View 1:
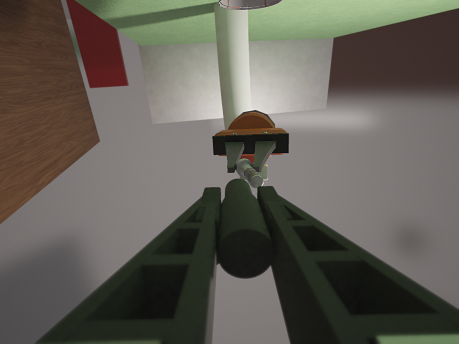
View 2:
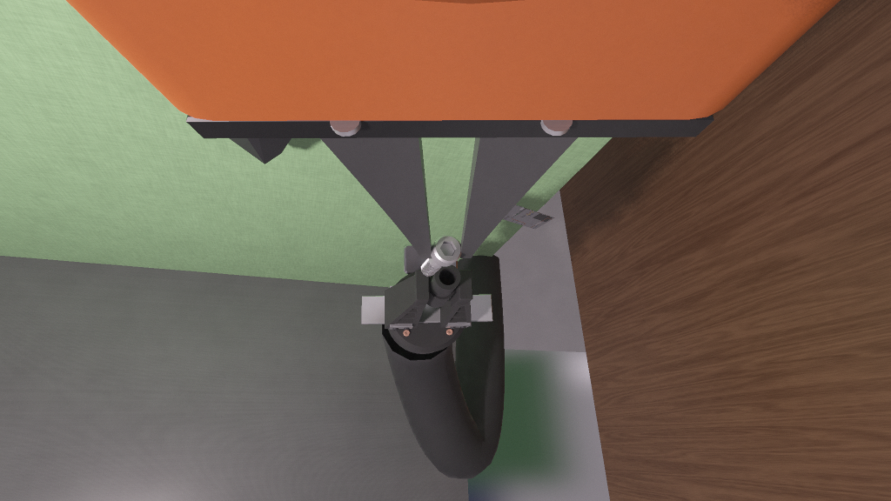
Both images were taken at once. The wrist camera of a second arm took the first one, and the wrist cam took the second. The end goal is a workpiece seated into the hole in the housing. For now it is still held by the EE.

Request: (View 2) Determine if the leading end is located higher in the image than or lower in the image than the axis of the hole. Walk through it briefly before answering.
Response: Leading end at (428, 268), hole at (447, 276)
Gap along the axis ≈ 6.9 mm
Pushed straight in, it lands at (427, 271)
Its miss has a component of 4.1 px toward the top of the picture
Scale that way ≈ 1.87 px/mm
Offset = 4.1 / 1.87 = 2.2 mm
Answer: Higher

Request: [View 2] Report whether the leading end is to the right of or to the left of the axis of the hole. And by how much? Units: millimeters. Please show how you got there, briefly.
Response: Leading end at (428, 268), hole at (447, 276)
Gap along the axis ≈ 6.9 mm
Pushed straight in, it lands at (427, 271)
Its miss has a component of 20.8 px to the left
Scale that way ≈ 1.9 px/mm
Offset = 20.8 / 1.9 = 10.9 mm
Answer: 10.9 mm left

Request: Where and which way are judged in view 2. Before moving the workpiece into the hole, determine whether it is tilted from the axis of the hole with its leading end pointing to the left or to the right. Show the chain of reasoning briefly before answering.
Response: Leading end at (428, 268)
30 mm back along its center line: (443, 253)
If it were straight, that would be at (434, 253)
The difference has a component of 8.7 px to the right
At about 2.27 px/mm, that's 8.7 / 2.27 = 3.8 mm
Its rear end leans asin(3.8 / 30) = 7° that way, so its leading end points to the left
Answer: Left

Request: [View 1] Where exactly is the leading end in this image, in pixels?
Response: (256, 181)

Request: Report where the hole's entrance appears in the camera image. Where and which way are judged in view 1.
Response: (237, 190)

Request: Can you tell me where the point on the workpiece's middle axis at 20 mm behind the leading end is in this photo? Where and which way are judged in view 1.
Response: (249, 173)

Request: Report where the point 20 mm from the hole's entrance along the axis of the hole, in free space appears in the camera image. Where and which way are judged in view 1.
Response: (236, 180)

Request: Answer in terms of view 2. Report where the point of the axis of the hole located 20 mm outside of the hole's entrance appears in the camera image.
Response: (453, 267)

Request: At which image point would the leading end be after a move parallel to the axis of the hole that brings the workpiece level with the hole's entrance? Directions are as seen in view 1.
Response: (258, 185)

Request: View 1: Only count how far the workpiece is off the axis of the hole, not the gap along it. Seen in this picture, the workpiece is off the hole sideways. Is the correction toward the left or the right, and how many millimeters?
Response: Toward the left, 11.2 mm

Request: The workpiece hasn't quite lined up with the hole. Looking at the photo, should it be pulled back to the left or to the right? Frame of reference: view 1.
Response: It should be pulled back to the left.
